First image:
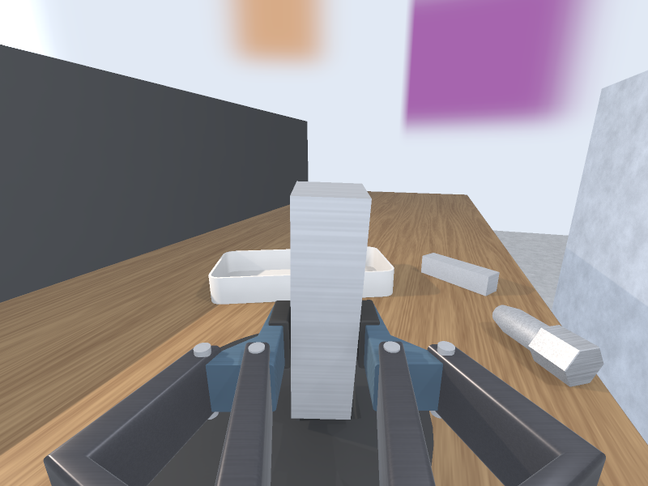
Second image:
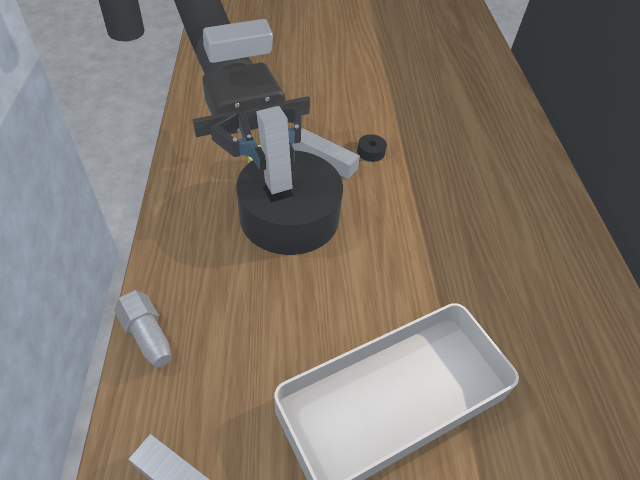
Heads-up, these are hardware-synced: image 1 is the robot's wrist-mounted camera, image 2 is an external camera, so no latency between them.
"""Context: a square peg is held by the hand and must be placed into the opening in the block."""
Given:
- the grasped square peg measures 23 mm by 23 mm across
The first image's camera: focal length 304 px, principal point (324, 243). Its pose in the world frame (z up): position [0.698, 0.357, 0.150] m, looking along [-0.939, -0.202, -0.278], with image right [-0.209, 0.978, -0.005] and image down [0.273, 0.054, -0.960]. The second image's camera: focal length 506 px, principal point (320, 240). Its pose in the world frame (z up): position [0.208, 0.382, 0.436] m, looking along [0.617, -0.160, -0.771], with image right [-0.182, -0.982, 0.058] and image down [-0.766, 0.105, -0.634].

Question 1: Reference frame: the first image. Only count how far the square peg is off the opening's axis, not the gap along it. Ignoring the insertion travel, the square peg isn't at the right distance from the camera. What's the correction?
Move it farther from the camera.
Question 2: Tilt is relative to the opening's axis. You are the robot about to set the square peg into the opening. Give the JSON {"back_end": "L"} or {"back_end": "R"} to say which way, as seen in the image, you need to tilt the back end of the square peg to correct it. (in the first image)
{"back_end": "L"}
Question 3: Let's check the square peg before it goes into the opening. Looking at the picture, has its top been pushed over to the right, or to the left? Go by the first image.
Right
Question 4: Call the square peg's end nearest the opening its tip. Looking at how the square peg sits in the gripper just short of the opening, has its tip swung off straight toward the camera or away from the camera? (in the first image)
Its tip has swung 5° away from the camera.
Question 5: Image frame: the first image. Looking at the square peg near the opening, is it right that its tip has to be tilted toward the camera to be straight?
Yes
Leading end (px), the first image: (321, 394)
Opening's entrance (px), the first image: (326, 394)
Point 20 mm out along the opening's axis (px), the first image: (326, 355)
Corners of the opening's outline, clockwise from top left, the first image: (298, 375), (352, 373), (361, 418), (295, 421)
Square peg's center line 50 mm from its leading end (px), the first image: (325, 290)
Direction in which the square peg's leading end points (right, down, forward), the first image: [-0.04, 0.93, 0.37]
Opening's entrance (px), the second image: (277, 191)
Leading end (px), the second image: (278, 184)
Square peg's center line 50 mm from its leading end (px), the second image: (274, 146)
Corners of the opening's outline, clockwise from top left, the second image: (262, 186), (284, 180), (293, 195), (270, 202)
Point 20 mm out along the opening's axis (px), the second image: (277, 177)
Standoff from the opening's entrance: 4 mm
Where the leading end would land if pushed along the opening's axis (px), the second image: (278, 187)
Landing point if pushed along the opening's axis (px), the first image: (321, 402)
